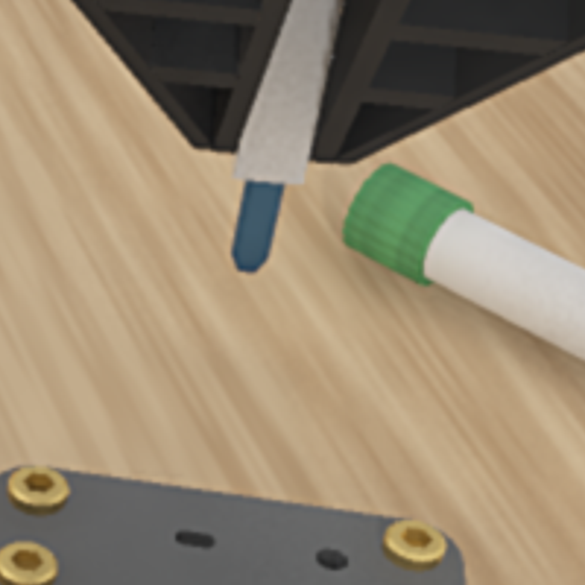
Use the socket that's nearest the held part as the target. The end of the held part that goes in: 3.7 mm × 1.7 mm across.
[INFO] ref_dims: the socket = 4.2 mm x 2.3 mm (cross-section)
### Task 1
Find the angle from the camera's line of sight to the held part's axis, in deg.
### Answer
55°
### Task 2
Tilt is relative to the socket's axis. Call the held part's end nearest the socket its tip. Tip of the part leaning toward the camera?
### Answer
No
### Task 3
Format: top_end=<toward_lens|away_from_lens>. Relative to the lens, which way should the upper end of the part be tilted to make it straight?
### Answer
top_end=away_from_lens
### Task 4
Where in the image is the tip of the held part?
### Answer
(246, 269)
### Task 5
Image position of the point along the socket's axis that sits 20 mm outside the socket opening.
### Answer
(230, 381)
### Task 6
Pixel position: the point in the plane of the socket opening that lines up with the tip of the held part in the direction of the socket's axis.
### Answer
(193, 512)
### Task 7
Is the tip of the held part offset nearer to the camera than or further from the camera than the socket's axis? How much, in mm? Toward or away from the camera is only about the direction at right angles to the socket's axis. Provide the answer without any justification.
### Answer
Further, 4 mm
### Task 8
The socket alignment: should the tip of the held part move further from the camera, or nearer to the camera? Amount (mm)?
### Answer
Nearer, 4 mm
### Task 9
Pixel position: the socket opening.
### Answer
(195, 539)
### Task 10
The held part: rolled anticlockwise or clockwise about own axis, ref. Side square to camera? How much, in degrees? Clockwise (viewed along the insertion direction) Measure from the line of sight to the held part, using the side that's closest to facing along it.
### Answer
Can't tell exactly from this view: somewhere between 0° and 30° anticlockwise. A closer look or another angle would help.
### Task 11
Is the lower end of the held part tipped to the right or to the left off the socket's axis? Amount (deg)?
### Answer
0°
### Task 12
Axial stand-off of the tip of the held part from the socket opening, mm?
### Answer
30 mm
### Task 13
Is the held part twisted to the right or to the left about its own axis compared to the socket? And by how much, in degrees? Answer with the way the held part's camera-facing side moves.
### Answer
Can't tell exactly from this view: probably between 18° left and 12° right. I'd look again from closer, or from another side.
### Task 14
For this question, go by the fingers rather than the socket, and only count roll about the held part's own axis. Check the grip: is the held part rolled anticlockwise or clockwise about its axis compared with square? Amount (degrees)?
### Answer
Hard to tell from this view: somewhere between 6° clockwise and 24° anticlockwise. A closer look or another angle would help.
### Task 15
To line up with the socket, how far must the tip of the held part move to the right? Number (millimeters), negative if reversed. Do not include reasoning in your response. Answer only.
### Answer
1
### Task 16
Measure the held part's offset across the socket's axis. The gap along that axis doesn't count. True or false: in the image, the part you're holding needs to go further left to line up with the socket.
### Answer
False
